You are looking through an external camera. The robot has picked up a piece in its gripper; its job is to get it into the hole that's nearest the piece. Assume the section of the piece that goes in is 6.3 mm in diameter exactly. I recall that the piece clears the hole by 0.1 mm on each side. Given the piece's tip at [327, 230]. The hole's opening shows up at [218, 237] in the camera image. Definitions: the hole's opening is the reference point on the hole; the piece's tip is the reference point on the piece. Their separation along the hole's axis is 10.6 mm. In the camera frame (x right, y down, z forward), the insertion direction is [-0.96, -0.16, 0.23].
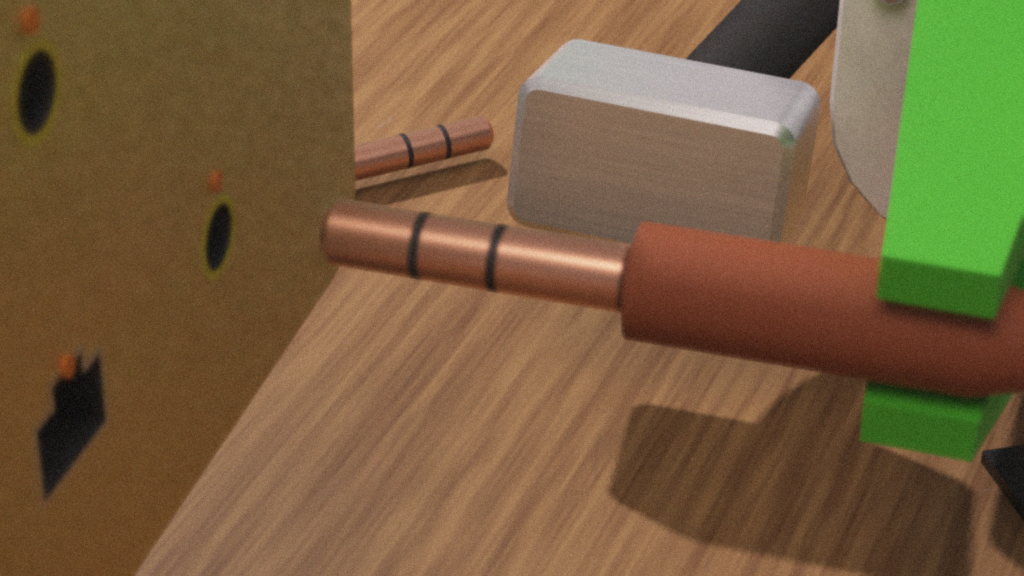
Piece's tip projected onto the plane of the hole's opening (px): [223, 213]
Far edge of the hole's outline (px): [230, 238]

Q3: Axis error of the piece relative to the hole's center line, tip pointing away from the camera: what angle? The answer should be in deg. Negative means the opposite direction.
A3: 0
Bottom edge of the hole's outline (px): [213, 271]

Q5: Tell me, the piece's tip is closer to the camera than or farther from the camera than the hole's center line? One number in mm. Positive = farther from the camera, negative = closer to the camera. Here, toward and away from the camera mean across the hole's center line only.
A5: 0
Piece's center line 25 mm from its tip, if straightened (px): [582, 271]
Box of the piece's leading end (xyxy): [319, 207, 335, 253]
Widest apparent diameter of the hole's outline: 69 px
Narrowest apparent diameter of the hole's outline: 24 px
